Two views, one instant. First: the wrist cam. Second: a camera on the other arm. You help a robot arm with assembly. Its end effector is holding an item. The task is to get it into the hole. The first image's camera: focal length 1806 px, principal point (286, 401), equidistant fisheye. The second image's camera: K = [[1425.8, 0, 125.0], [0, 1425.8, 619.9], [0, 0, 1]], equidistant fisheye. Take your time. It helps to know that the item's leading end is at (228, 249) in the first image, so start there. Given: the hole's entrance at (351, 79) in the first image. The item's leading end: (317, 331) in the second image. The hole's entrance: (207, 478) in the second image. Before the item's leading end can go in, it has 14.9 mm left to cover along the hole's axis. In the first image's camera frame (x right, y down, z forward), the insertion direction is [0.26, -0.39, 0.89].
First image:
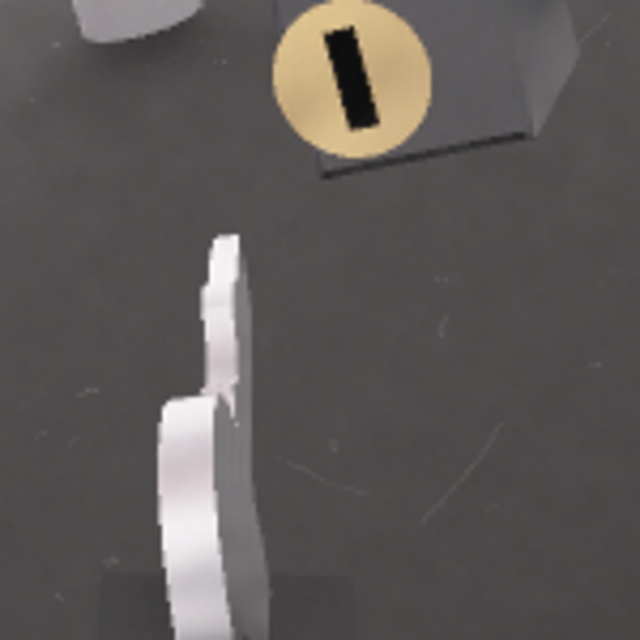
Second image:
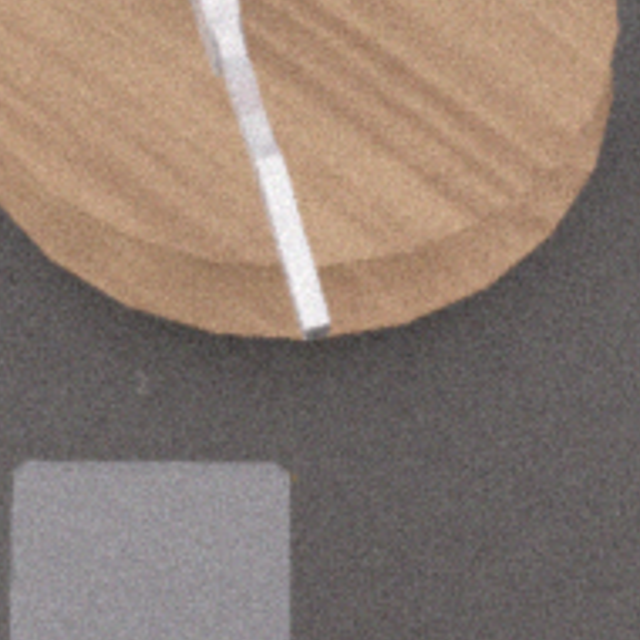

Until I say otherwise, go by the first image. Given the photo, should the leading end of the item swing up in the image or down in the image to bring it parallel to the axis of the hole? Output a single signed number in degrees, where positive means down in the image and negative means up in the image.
10
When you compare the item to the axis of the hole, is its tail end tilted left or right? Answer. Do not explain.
Right
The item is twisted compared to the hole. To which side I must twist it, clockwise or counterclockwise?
Counterclockwise
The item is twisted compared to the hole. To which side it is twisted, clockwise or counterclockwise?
Clockwise
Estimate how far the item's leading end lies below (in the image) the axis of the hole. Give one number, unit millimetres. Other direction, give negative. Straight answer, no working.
12.0
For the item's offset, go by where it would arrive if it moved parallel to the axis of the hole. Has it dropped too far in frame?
Yes
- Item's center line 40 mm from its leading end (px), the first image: (225, 534)
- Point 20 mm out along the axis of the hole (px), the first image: (294, 134)
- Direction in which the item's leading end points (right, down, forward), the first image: [-0.02, -0.55, 0.84]
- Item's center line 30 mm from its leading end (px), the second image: (238, 74)
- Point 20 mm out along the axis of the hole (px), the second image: (208, 243)
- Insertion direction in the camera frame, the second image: [-0.01, 1.00, -0.04]
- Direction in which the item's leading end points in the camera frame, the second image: [0.20, 0.94, -0.28]
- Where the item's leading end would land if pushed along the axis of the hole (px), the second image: (318, 495)
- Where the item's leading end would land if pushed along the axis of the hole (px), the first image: (275, 200)
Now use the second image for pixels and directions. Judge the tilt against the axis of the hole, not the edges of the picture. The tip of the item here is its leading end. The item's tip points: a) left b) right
b
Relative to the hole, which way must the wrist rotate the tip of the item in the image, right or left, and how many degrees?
Left, 14 degrees
